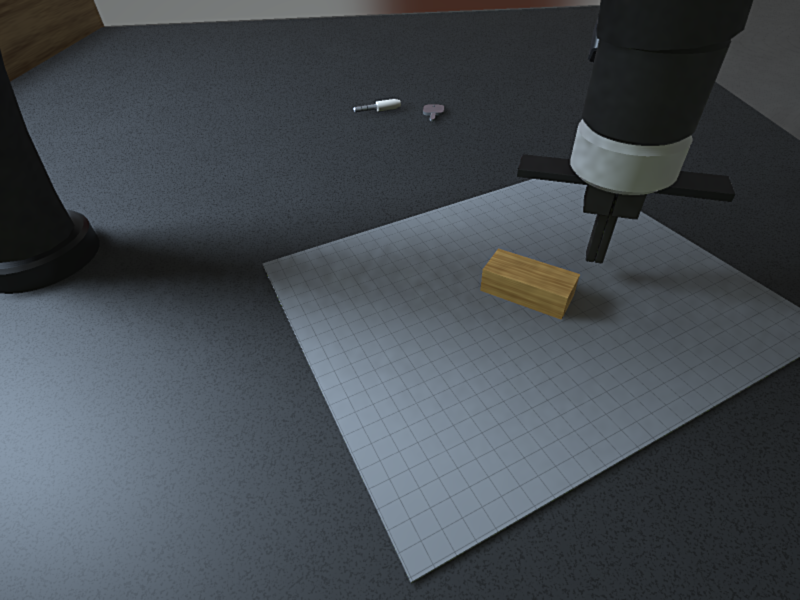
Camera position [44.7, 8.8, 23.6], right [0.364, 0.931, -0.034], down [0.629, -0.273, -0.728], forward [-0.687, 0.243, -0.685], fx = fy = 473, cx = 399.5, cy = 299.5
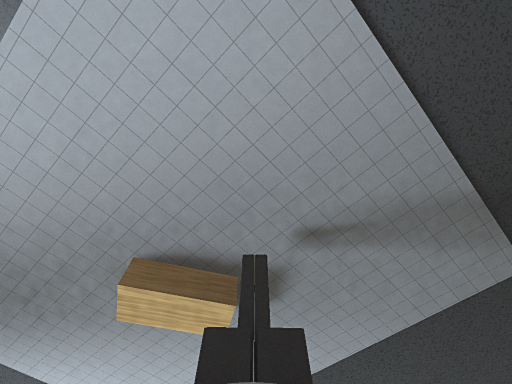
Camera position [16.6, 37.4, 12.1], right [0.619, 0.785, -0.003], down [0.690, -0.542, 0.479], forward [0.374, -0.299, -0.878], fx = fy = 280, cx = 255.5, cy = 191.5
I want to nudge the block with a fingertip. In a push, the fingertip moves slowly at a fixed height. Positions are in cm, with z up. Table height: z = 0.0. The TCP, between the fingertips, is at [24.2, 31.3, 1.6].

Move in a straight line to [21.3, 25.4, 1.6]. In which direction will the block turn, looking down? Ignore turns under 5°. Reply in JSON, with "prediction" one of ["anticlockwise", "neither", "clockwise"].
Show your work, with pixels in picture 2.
The push goes from [254, 262] to [132, 283].
In picture 2, it goes mostly left.
The center of mass is at [179, 298]. Projected to the push's height, it's at [177, 306].
The push's line passes above the center of mass.
Pushing left, above the center of mass, turns it counterclockwise.
Answer: {"prediction": "anticlockwise"}
